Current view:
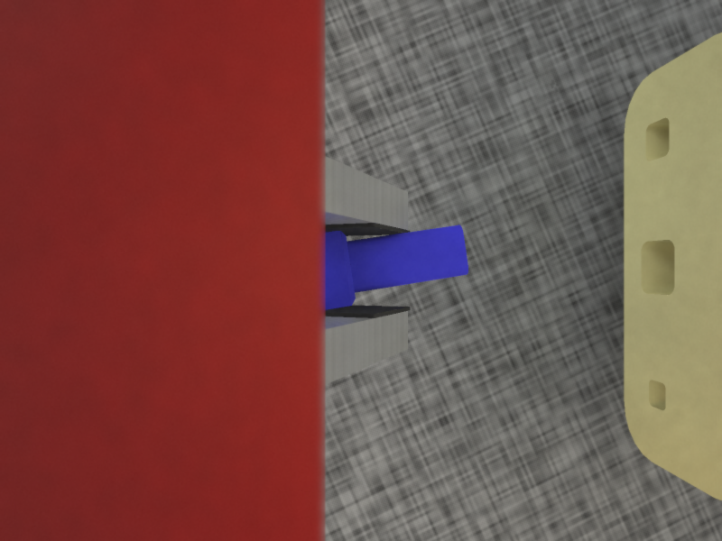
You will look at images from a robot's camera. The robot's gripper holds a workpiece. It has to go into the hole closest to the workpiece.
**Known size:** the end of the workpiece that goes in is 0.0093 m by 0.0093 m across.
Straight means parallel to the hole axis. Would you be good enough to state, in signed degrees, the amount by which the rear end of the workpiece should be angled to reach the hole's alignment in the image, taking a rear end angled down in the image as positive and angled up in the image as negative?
-9°
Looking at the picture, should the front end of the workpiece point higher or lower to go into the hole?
lower
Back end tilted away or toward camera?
toward
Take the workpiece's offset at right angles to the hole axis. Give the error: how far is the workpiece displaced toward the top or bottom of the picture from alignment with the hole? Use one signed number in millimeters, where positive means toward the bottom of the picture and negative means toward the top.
-3.2 mm
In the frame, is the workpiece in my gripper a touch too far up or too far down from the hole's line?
up
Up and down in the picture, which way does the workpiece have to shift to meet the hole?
Down
